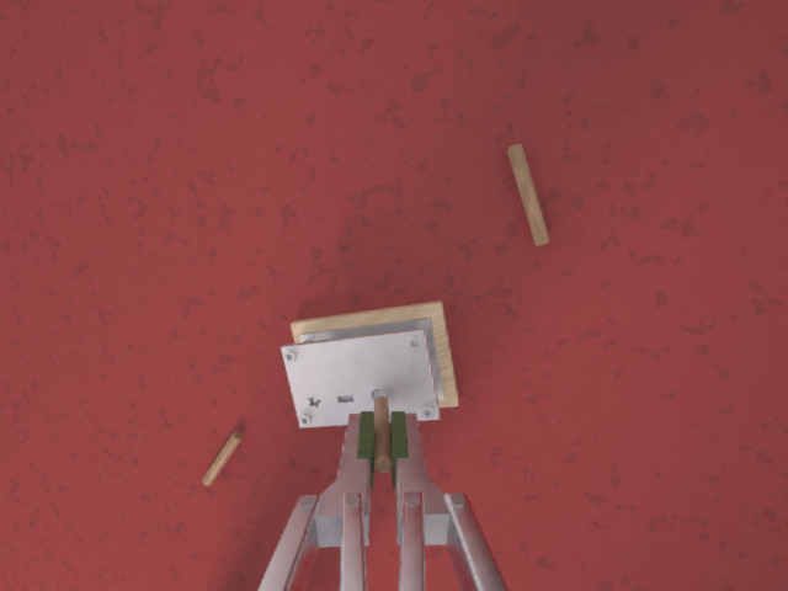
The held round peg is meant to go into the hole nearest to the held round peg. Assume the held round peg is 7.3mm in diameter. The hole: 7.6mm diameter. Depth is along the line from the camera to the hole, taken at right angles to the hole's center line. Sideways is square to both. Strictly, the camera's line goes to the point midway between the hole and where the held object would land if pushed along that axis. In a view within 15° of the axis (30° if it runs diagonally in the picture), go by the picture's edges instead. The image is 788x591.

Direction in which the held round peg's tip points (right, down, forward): [-0.05, -0.19, 0.98]
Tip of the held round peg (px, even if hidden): (381, 401)
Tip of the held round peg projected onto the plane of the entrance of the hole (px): (383, 398)
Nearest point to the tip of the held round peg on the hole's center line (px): (376, 400)
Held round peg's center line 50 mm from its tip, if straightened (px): (349, 460)
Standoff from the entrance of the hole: 4.3 mm

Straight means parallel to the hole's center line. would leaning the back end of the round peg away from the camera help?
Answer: yes

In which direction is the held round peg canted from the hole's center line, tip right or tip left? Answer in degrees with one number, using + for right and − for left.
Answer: -14

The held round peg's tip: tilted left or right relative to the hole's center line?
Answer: Left
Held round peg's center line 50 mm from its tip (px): (383, 461)
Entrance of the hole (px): (378, 396)
